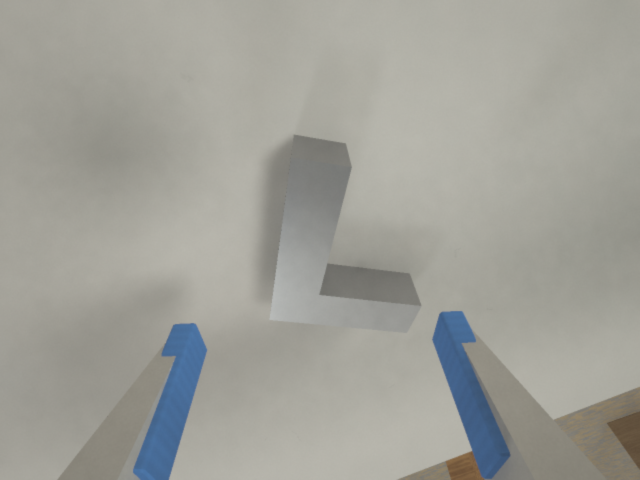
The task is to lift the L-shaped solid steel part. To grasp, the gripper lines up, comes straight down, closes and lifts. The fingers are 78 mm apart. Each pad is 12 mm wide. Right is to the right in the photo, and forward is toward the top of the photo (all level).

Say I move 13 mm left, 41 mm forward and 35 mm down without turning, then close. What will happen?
It's held firmly, and lifts cleanly.
